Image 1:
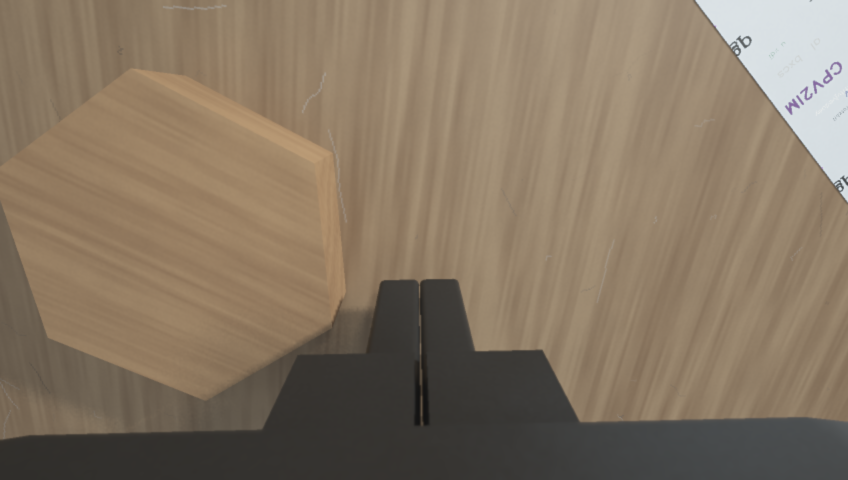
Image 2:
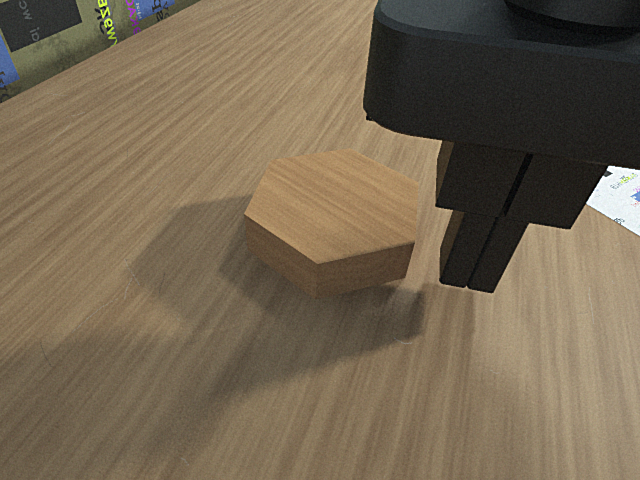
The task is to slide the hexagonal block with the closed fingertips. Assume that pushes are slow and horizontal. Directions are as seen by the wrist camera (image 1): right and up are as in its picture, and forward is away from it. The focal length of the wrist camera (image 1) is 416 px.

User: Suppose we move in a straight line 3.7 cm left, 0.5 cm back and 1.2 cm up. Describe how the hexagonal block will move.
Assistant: It slides along with almost no turn.

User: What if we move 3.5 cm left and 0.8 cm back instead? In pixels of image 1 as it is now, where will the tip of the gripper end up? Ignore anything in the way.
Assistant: [290, 320]

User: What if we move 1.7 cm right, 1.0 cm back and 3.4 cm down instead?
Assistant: [483, 451]

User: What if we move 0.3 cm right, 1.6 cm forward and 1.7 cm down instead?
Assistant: [430, 358]

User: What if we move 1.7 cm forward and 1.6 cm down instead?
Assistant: [420, 353]

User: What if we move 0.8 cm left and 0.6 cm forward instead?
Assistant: [395, 311]
